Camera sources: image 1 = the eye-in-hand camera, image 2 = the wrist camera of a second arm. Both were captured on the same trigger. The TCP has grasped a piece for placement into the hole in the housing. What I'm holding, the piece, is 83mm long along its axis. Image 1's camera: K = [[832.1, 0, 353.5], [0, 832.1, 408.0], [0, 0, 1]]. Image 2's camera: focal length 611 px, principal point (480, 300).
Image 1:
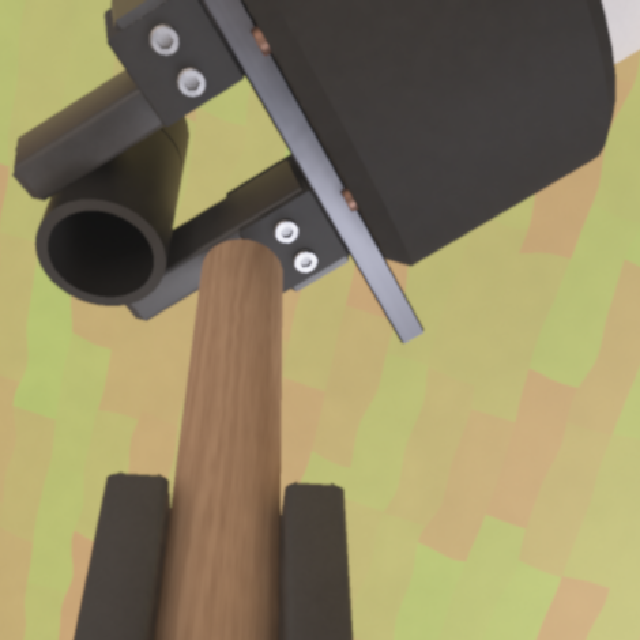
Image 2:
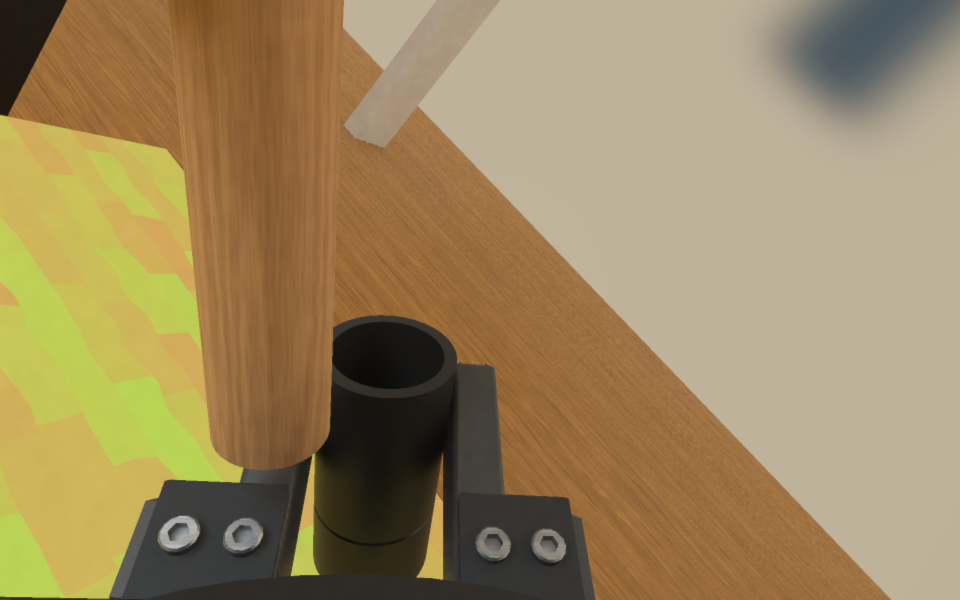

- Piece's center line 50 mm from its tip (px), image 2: (259, 29)
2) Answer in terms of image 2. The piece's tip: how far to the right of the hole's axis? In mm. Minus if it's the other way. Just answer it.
-17
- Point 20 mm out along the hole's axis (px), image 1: (82, 322)
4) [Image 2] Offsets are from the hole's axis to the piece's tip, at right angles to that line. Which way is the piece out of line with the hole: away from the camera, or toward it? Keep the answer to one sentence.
It is out of line toward the camera.
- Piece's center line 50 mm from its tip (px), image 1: (228, 471)
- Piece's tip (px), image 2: (271, 427)
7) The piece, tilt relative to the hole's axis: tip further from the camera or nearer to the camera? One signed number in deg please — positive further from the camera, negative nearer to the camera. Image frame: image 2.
0
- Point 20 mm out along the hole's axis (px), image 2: (397, 247)
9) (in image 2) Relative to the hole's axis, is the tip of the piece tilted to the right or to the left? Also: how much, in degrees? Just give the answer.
0°
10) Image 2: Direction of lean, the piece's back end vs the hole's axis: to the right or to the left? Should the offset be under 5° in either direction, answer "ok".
ok
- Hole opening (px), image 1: (101, 255)
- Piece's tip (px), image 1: (242, 273)
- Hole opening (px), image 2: (388, 352)
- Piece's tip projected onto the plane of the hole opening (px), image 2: (272, 438)
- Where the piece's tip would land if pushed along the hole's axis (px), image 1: (242, 267)
